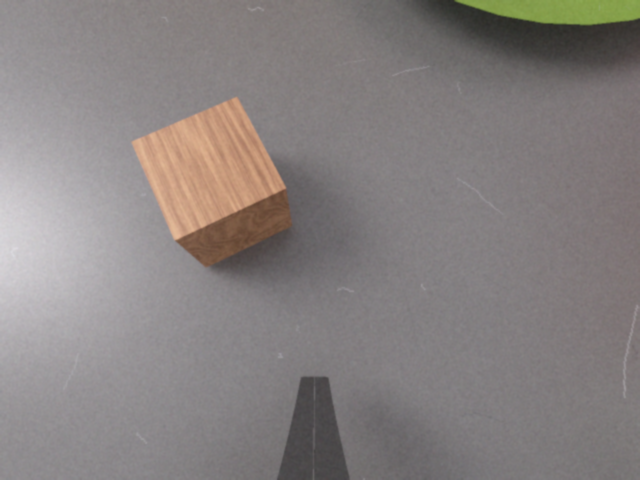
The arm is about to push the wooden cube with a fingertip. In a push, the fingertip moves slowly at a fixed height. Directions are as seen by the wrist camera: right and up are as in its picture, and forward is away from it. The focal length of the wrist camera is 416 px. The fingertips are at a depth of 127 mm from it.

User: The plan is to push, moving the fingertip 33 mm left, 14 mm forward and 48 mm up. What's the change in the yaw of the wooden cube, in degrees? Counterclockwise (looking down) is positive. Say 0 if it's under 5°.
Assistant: -11

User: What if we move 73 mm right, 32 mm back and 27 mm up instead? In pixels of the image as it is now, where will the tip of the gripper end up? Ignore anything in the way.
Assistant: (631, 312)
